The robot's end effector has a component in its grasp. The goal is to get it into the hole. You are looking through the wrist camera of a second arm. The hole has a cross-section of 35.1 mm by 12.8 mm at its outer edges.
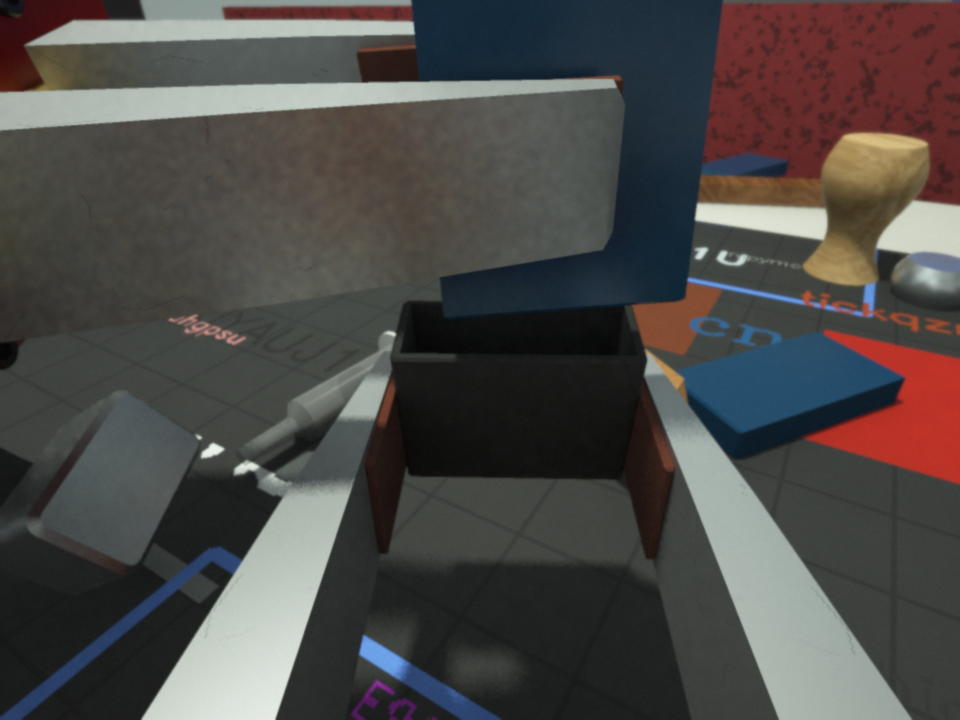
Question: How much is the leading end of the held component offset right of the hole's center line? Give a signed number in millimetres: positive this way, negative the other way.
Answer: 6
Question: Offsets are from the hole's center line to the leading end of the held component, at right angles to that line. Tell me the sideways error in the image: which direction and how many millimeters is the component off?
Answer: Right, 6 mm
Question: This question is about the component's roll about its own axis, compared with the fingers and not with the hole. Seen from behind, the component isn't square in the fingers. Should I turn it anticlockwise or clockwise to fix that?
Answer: clockwise
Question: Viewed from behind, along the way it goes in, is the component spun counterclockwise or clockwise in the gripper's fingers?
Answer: counterclockwise
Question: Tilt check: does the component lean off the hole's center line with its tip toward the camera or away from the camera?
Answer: toward
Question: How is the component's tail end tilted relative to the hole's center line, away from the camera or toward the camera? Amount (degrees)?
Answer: 10° away
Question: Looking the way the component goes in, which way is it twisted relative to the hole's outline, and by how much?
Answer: Counterclockwise, 6°
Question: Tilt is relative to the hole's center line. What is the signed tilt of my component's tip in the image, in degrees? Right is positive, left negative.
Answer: 4°
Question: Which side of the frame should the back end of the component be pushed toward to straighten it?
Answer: Right
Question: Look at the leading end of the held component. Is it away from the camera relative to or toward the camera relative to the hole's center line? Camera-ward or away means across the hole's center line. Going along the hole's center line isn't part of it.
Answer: toward
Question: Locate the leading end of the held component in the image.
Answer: [558, 297]
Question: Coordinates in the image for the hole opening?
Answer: [517, 328]
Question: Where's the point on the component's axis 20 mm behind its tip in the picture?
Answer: [559, 148]
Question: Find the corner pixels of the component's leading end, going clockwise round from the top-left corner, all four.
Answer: [449, 294], [657, 278], [677, 301], [449, 319]
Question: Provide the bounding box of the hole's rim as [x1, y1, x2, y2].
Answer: [399, 304, 637, 355]
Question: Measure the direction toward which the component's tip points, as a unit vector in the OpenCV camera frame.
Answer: [0.06, 0.86, 0.50]
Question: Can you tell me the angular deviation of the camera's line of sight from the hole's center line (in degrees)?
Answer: 53
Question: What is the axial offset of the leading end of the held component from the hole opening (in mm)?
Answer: 9
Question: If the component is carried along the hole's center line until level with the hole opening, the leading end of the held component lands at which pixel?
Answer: [554, 346]
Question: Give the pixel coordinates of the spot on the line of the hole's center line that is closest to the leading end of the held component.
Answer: [518, 280]
